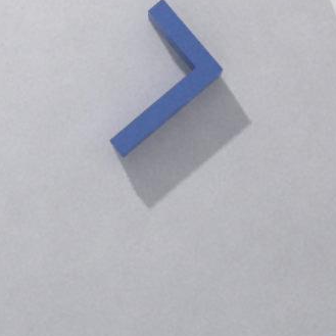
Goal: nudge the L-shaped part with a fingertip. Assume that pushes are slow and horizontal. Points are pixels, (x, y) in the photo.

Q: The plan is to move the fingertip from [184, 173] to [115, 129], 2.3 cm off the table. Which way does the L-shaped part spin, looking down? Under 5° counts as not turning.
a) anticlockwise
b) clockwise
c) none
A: b
